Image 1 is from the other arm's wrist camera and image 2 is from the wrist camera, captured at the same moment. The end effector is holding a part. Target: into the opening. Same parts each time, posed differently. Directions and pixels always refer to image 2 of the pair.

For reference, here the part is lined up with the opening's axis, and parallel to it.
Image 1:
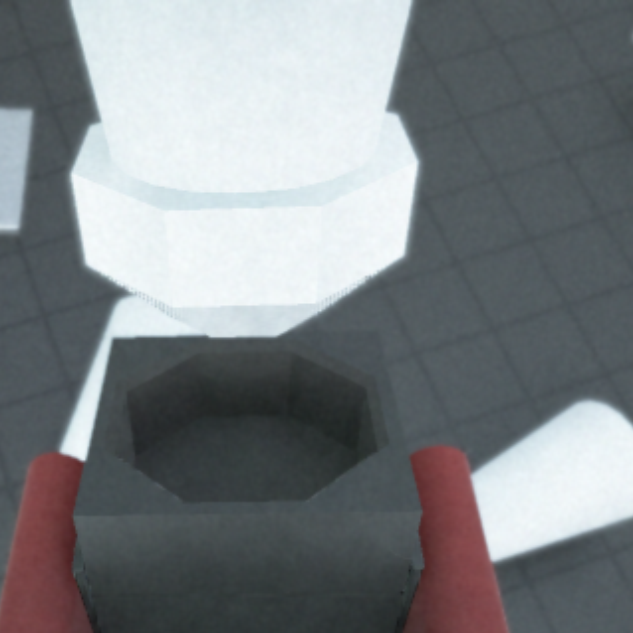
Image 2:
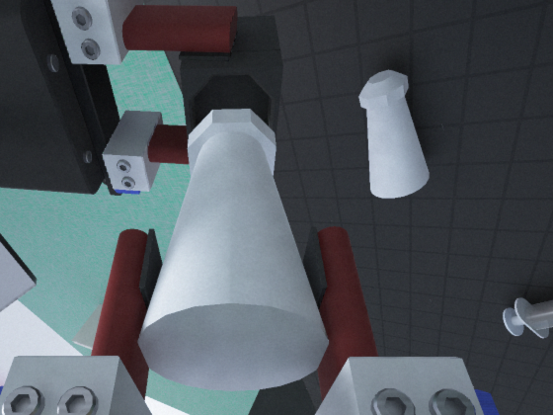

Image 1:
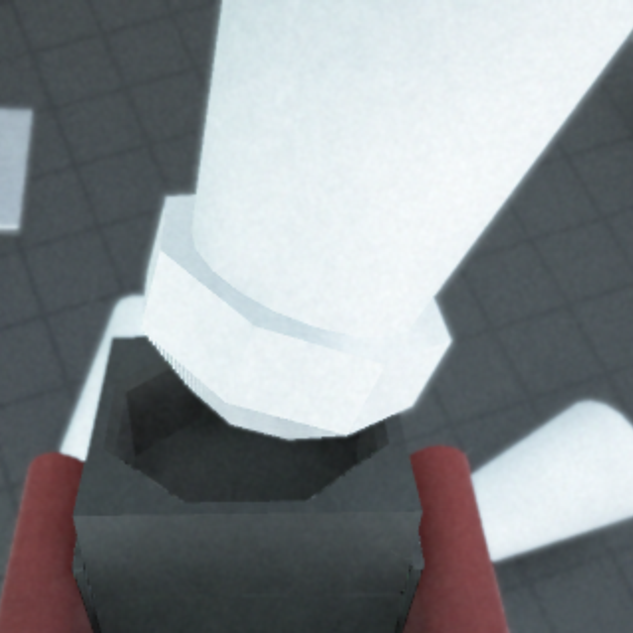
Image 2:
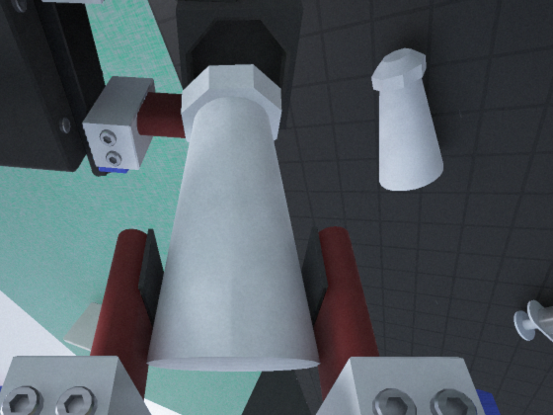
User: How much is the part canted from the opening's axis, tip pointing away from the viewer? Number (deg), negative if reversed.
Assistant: -20

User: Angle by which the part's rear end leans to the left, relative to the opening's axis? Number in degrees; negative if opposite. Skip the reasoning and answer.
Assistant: 0
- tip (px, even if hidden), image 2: (231, 87)
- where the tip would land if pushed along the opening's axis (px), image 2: (231, 81)

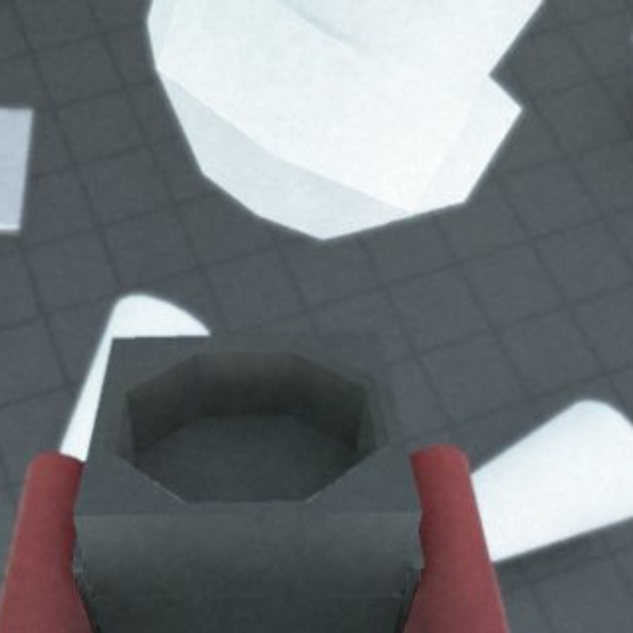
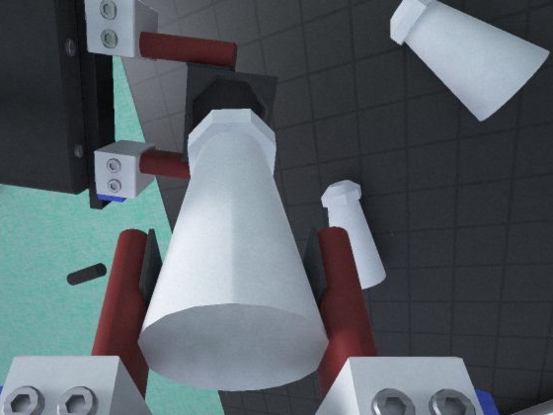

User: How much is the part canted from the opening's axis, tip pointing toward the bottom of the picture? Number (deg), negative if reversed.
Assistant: -24

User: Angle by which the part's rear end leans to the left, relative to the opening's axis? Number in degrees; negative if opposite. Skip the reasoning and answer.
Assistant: +2
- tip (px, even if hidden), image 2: (231, 138)
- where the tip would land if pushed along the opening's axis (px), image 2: (228, 129)
